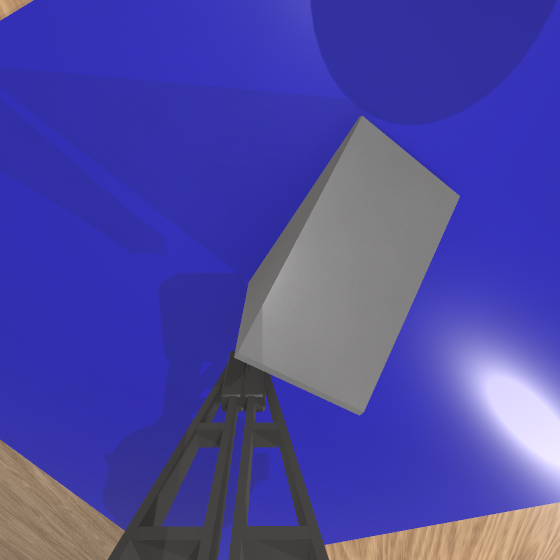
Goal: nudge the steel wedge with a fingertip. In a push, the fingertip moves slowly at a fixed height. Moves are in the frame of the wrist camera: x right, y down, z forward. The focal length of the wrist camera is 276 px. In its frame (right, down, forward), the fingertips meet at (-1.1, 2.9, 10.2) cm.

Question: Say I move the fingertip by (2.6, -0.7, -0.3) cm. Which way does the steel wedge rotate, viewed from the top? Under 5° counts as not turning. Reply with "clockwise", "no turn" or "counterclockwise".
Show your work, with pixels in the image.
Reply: The push goes from (248, 358) to (321, 341).
In the image, it goes mostly right.
The center of mass is at (335, 279). Projected to the push's height, it's at (340, 291).
The push's line passes below the center of mass.
Pushing right, below the center of mass, turns it counterclockwise.
Answer: counterclockwise

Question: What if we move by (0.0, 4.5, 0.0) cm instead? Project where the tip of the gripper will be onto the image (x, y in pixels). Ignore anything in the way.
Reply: (248, 480)

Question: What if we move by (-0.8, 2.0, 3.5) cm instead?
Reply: (240, 378)

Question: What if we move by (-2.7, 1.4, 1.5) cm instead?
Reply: (189, 380)

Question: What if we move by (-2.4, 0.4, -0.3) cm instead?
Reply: (179, 372)

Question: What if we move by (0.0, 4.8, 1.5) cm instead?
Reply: (252, 461)
